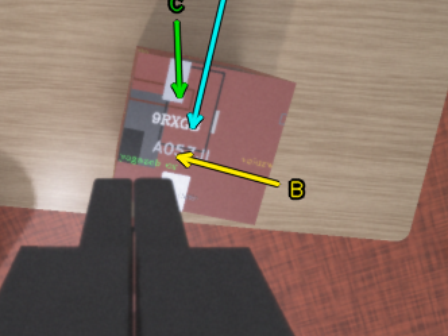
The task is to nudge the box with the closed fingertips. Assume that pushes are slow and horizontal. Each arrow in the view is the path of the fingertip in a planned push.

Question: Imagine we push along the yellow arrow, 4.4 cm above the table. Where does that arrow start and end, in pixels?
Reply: From [277, 184] to [178, 157]

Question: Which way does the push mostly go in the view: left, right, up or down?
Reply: left

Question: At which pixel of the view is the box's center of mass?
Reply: [186, 121]

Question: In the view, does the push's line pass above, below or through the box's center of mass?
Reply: Below it

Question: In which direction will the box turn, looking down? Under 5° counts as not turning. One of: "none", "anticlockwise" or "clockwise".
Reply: clockwise
